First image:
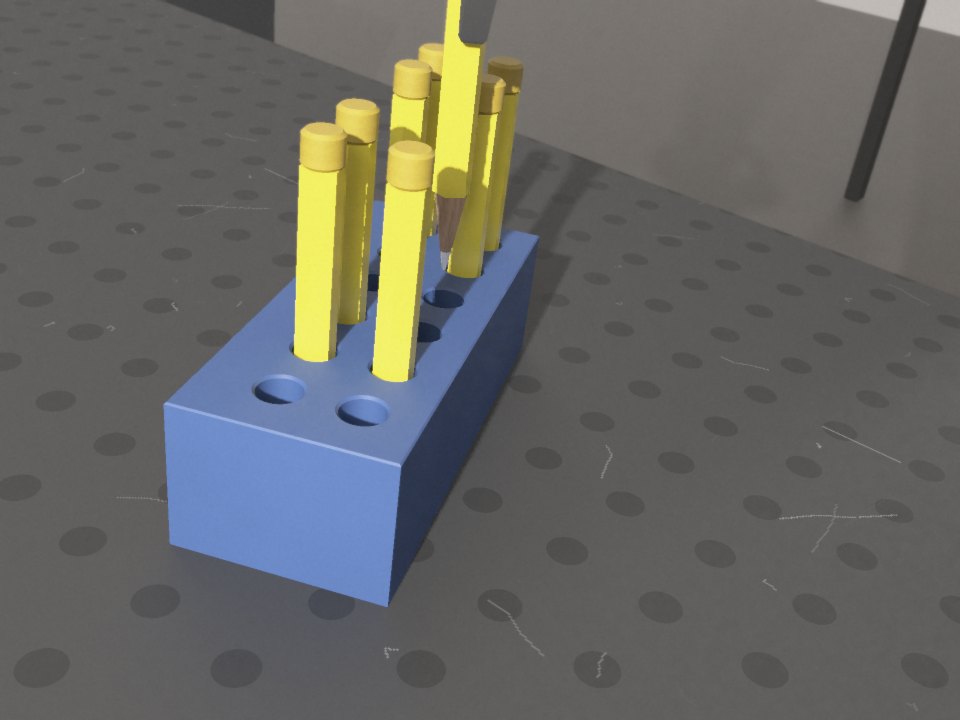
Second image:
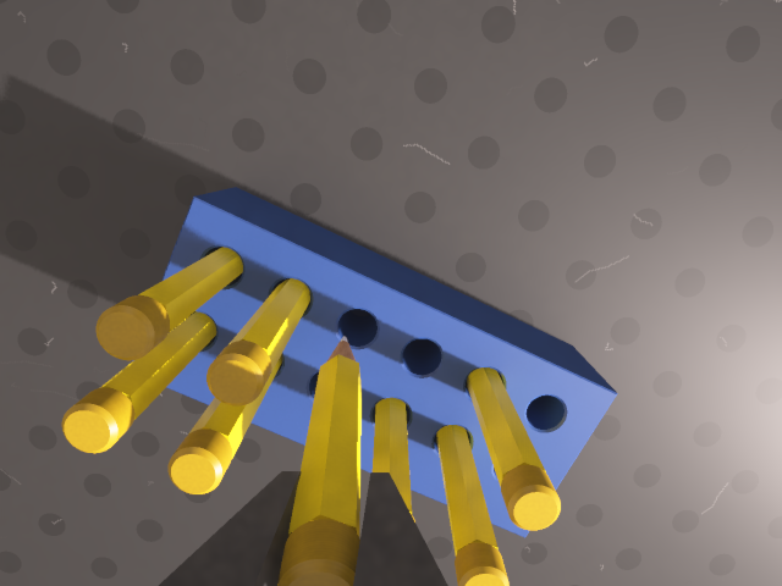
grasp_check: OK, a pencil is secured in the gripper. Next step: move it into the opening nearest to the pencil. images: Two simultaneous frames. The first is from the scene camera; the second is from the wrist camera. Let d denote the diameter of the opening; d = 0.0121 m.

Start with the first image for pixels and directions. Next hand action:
Swing the pencil's tail end 3° further from the camera, pivoting on its leading end. Move the pencil 0.9 mm to the right and 3.2 mm nearer to the camera. Then guide it straight in.
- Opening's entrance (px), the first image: x=443, y=297
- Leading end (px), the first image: x=443, y=268
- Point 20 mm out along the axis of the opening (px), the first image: x=450, y=234
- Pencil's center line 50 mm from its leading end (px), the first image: x=459, y=104
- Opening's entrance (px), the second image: x=357, y=328
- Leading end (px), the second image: x=344, y=338
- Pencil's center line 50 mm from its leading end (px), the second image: x=335, y=428
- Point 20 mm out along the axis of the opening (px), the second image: x=352, y=352
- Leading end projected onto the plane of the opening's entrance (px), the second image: x=346, y=329
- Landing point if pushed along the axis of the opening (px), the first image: x=441, y=292
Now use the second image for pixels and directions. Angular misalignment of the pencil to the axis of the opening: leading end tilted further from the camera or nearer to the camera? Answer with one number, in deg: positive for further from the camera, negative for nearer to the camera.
-1
